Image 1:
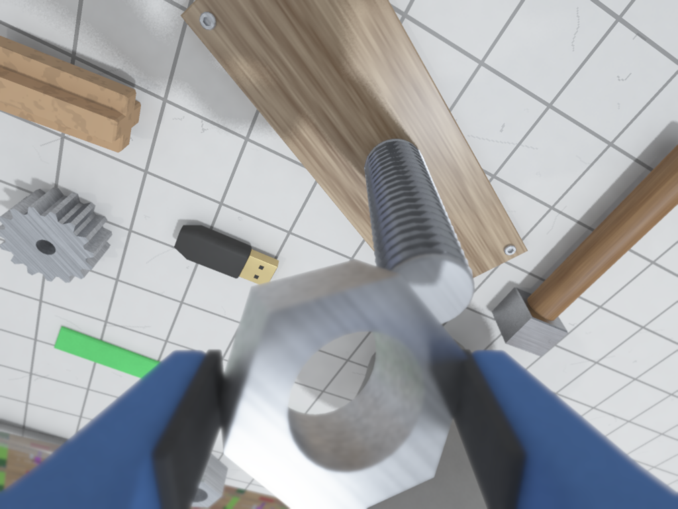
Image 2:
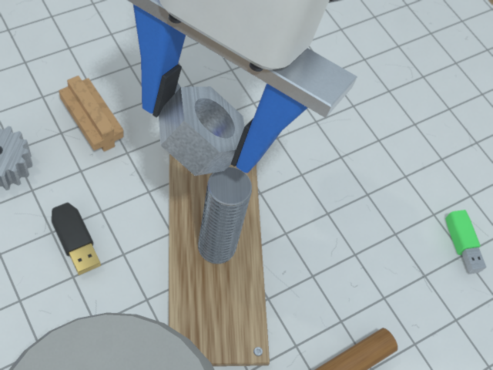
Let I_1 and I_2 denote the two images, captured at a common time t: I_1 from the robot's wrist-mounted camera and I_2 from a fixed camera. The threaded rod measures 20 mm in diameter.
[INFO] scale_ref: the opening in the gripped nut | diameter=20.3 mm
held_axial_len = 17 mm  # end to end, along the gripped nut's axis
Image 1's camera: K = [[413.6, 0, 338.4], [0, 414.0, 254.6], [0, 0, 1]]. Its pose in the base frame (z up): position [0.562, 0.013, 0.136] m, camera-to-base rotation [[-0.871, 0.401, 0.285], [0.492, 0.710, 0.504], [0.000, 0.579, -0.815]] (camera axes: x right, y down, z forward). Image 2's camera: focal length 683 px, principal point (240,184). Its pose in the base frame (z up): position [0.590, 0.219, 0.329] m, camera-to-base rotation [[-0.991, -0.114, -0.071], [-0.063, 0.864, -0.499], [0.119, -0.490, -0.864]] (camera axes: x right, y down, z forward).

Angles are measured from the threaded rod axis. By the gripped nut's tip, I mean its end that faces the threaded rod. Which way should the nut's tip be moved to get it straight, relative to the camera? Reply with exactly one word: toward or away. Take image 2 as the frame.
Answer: away

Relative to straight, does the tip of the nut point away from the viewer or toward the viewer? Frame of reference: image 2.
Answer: toward

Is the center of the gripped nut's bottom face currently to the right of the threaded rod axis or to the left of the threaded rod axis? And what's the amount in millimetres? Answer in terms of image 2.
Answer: Left, 19 mm

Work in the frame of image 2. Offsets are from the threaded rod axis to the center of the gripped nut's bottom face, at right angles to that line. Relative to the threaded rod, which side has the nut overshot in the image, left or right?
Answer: Left

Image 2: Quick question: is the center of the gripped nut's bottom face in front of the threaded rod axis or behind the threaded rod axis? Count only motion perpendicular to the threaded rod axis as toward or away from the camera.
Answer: Behind

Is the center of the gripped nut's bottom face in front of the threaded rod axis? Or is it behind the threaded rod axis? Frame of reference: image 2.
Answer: Behind

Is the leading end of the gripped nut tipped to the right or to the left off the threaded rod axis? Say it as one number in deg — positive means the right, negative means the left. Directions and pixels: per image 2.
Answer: -30

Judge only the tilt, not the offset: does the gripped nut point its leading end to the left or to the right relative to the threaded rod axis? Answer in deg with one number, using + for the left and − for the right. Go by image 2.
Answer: 30

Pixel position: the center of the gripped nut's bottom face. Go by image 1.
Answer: (323,359)

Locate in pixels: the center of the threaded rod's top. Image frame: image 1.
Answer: (428,295)

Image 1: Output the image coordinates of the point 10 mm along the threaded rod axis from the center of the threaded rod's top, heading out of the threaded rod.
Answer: (437,330)

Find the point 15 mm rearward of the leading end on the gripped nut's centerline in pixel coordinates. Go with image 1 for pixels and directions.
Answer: (354,396)

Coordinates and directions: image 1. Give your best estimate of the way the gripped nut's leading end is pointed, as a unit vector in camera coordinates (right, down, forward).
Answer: [-0.33, -0.12, 0.94]

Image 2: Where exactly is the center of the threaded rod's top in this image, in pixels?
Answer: (230,185)

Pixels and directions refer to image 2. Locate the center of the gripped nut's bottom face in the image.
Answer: (191,142)

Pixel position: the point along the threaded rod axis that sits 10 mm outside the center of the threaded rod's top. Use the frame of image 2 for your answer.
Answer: (232,173)

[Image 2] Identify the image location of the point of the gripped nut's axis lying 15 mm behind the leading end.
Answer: (212,120)

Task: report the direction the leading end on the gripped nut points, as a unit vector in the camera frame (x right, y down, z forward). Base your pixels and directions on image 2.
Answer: [-0.61, 0.55, 0.57]

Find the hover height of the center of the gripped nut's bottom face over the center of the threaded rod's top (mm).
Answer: 16 mm

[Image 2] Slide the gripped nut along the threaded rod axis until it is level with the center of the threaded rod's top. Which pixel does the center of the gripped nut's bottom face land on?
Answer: (189,161)

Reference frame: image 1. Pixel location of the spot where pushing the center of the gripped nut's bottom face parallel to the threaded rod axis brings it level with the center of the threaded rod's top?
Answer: (325,299)

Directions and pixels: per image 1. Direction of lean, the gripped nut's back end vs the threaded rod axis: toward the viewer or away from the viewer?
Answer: Toward
